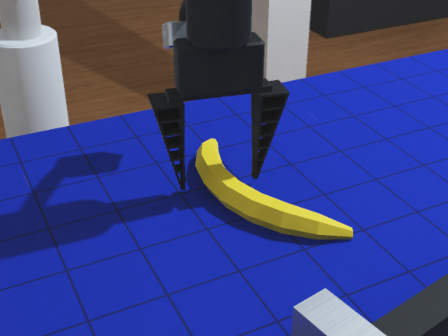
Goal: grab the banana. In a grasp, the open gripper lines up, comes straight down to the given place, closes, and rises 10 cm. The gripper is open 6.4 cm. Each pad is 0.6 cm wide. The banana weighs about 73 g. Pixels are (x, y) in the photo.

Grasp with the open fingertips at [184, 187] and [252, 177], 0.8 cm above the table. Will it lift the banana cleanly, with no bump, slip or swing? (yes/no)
yes
